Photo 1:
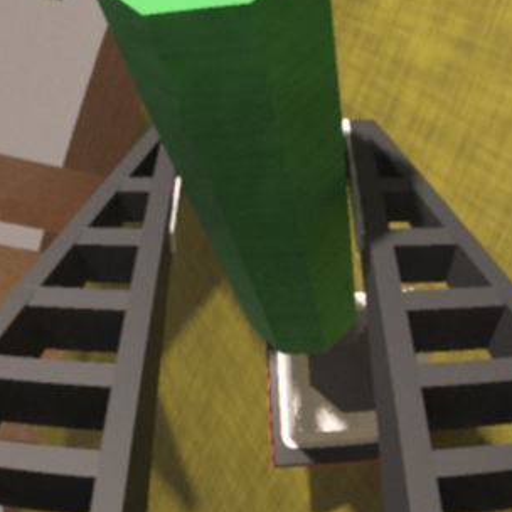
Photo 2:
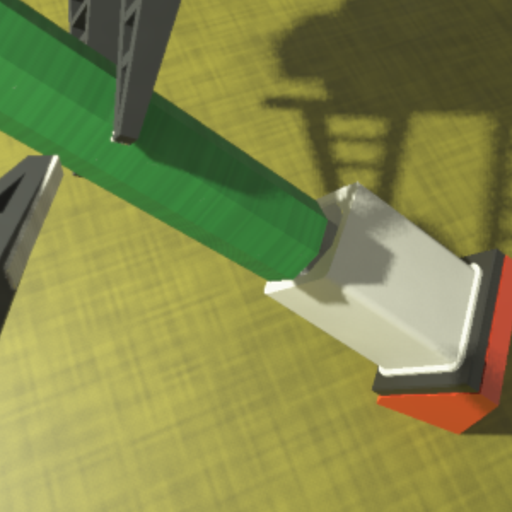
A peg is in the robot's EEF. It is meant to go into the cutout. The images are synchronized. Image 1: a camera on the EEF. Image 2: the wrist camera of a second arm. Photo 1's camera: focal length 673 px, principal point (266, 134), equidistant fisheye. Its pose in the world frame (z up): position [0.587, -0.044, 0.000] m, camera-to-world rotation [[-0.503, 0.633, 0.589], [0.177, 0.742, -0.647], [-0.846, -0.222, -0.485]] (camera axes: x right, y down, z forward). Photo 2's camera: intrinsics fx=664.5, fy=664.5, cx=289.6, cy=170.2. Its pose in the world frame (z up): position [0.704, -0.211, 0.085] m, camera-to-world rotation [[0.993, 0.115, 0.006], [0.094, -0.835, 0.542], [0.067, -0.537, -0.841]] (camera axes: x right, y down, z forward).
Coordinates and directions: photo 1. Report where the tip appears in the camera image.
(303, 304)
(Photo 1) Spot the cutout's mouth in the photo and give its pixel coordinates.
(361, 359)
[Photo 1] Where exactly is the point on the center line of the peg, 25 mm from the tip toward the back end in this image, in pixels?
(293, 265)
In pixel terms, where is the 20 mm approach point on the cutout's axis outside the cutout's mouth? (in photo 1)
(372, 345)
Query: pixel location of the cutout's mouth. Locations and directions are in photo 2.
(310, 238)
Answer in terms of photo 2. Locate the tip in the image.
(293, 241)
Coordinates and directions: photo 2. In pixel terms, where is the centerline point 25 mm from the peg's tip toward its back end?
(232, 203)
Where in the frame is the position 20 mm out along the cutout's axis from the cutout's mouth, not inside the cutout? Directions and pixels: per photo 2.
(265, 207)
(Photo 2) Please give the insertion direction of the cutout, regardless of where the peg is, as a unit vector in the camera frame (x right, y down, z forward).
[0.76, 0.55, 0.34]
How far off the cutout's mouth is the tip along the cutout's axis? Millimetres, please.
13 mm
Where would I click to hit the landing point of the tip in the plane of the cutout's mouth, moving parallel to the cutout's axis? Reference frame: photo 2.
(326, 263)
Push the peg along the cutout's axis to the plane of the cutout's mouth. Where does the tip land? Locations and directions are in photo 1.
(300, 316)
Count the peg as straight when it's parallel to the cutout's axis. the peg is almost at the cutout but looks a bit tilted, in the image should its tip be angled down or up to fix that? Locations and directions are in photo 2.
its tip should be angled down.
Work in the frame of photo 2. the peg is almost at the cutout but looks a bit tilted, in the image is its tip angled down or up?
its tip is angled up.
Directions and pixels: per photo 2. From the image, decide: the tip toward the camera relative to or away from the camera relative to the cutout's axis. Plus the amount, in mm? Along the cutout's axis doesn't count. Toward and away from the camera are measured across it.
20 mm toward
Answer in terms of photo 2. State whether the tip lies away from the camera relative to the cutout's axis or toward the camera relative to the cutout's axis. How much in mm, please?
20 mm toward
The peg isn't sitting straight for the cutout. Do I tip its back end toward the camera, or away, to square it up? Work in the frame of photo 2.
Away
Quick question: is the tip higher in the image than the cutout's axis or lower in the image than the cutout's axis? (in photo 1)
Higher
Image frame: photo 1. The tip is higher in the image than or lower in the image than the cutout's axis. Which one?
Higher
